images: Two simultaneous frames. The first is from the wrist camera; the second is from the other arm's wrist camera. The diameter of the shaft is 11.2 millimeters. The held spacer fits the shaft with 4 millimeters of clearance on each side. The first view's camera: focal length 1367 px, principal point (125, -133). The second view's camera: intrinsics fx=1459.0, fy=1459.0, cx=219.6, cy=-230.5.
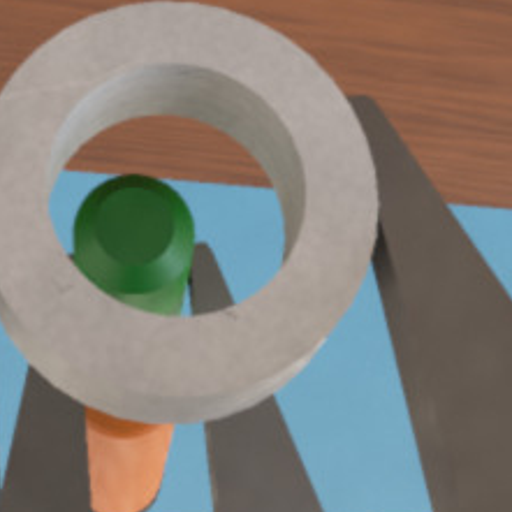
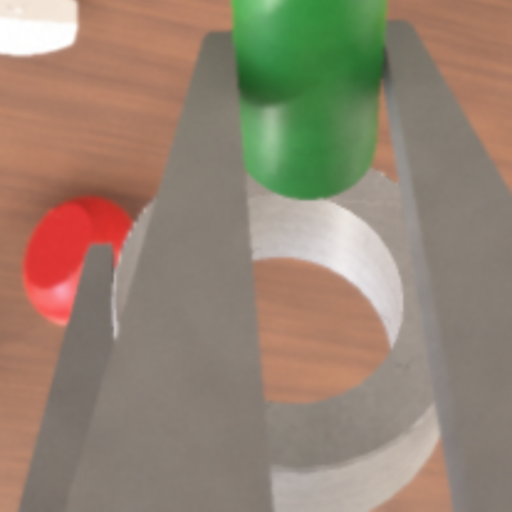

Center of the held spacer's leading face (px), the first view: (165, 227)
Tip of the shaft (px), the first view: (134, 225)
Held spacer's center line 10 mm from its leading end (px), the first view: (175, 185)
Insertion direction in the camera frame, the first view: [-0.02, 0.54, 0.84]
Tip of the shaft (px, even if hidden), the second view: (305, 153)
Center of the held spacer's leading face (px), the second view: (288, 292)
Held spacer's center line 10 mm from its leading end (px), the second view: (284, 351)
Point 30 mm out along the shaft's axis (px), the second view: (301, 337)
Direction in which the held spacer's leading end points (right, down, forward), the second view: [0.01, -0.76, -0.65]
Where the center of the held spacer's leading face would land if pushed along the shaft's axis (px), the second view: (289, 204)
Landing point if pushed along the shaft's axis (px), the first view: (159, 275)
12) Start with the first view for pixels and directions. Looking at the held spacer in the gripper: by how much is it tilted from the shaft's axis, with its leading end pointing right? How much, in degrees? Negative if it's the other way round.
-2
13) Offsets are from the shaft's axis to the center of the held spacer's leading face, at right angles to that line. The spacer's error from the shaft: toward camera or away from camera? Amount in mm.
Toward camera, 4.2 mm.
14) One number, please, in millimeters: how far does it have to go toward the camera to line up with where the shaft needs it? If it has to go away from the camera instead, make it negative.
-4.2 mm
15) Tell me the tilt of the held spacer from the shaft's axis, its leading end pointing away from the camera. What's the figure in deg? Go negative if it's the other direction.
0
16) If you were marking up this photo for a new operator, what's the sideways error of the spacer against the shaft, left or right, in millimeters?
Right, 2.6 mm
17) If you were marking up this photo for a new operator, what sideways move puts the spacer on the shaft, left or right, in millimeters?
Left, 2.6 mm
